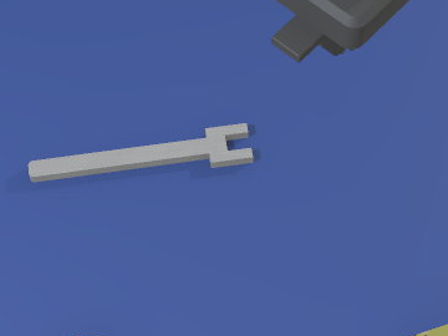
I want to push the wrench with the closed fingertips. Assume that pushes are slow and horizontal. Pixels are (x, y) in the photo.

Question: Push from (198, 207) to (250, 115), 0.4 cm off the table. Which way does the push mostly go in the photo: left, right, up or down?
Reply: up

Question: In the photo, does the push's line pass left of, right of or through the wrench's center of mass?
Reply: Right of it

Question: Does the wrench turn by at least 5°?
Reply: Yes.
